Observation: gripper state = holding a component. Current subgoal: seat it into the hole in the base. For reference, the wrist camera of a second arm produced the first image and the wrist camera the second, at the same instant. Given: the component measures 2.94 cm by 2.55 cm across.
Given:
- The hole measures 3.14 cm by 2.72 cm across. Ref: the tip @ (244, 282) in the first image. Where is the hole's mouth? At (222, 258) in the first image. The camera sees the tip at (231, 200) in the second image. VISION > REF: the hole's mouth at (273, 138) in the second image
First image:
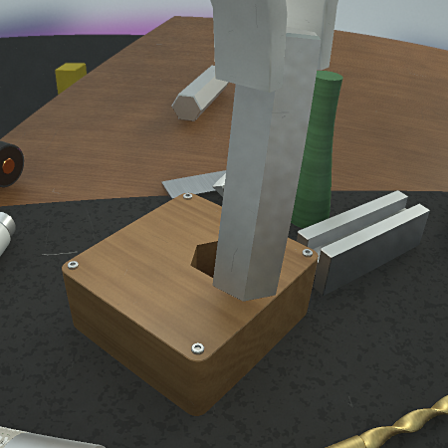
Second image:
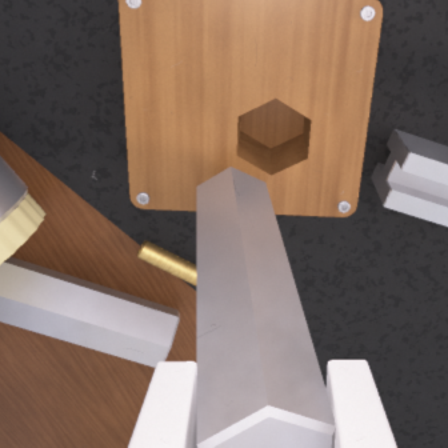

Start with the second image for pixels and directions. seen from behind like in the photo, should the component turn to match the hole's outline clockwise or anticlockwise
clockwise

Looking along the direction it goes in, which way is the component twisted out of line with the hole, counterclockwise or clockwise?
It's twisted 3° counterclockwise out of line.

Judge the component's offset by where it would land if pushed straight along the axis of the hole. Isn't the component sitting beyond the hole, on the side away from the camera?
Yes

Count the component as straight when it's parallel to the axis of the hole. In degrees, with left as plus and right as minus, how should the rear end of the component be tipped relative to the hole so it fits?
+8°
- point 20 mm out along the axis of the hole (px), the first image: (224, 222)
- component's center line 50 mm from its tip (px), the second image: (243, 288)
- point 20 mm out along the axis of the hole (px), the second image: (274, 160)
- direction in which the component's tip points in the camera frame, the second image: [-0.14, -0.35, 0.93]
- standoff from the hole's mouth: 8.3 mm
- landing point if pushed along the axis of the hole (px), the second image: (232, 190)
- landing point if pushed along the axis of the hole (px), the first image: (243, 297)
